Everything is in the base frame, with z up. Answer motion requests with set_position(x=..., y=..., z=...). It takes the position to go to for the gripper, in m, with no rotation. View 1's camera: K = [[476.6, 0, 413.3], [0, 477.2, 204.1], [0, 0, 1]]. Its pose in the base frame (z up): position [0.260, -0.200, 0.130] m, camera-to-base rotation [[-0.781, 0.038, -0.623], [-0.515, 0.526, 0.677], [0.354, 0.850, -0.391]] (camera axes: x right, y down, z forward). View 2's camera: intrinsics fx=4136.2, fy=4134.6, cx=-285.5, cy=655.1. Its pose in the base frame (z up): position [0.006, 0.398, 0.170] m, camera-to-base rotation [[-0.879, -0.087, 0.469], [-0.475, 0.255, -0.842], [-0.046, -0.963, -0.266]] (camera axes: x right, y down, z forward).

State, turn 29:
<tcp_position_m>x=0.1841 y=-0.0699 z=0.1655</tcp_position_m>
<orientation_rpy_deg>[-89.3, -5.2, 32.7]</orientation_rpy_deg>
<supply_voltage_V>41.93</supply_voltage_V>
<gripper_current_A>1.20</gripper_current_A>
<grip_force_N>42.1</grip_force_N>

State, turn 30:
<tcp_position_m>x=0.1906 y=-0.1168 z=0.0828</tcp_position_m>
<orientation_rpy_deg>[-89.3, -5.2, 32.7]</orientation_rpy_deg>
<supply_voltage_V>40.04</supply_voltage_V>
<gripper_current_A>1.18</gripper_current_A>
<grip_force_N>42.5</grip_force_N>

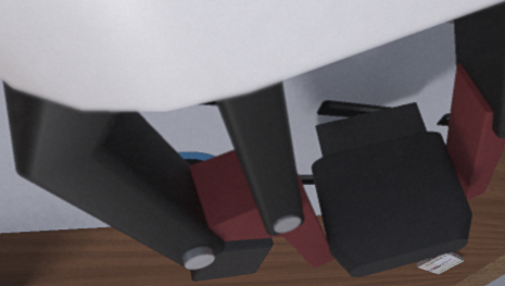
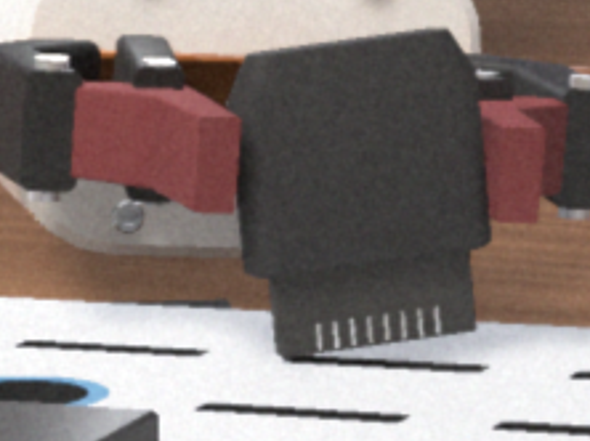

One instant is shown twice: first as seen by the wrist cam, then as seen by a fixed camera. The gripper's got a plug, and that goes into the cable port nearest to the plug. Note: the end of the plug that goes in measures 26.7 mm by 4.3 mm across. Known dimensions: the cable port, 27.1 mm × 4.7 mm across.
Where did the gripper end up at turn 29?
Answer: x=0.1841 y=-0.0699 z=0.1655
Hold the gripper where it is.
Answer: set_position(x=0.1906, y=-0.1168, z=0.0828)
